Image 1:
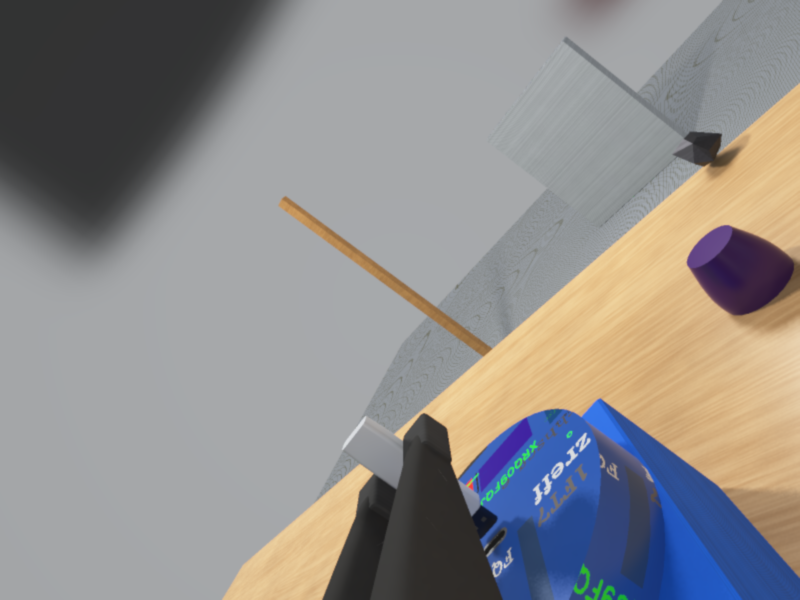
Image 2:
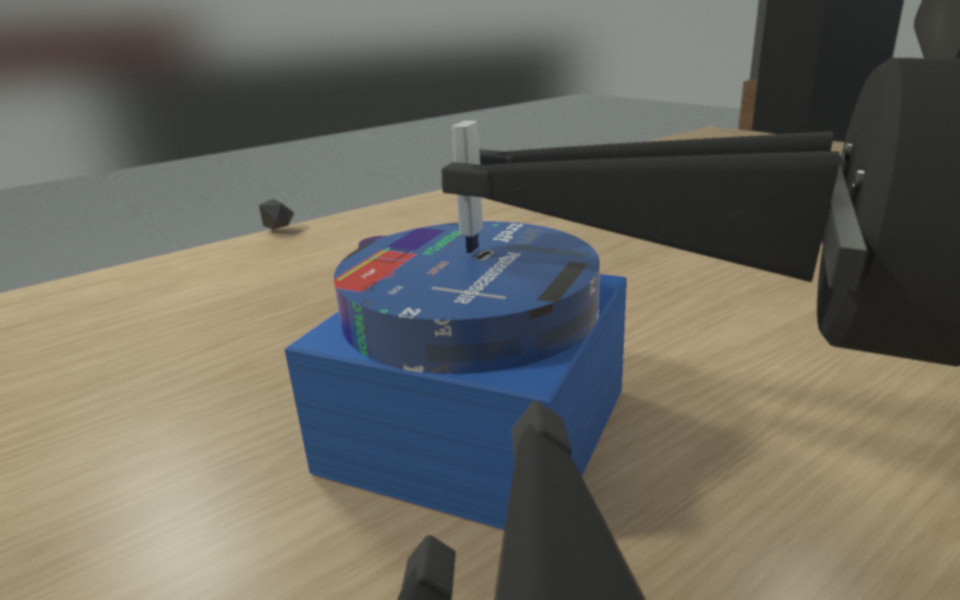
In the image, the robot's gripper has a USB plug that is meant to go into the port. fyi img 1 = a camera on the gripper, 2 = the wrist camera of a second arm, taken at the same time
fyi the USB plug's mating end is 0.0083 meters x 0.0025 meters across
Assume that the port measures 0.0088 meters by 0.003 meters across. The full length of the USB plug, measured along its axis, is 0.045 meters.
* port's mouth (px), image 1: (494, 542)
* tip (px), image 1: (488, 528)
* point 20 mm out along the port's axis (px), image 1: (434, 500)
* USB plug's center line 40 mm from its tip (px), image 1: (370, 444)
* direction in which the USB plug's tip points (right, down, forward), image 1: [0.80, 0.59, 0.08]
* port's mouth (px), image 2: (484, 255)
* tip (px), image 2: (472, 249)
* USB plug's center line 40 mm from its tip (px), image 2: (465, 140)
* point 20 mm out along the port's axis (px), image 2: (481, 202)
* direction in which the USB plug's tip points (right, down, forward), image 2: [0.05, 0.91, 0.42]
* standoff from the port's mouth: 1.6 mm
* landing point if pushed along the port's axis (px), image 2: (472, 253)
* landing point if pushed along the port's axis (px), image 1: (493, 531)

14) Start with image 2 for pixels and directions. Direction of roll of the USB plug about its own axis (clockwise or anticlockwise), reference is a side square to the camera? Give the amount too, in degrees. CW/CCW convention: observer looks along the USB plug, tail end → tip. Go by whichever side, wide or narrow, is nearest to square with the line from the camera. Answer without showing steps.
clockwise, 24.4 degrees

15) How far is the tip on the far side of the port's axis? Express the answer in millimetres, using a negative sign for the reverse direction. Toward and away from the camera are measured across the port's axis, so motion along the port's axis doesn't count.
2.2

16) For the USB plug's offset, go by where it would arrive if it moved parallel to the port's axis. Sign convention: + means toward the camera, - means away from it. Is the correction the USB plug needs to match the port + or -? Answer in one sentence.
The correction is +.

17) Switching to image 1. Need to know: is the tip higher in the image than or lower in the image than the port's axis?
higher

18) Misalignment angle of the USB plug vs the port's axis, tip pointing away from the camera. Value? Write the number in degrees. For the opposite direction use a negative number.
0.0
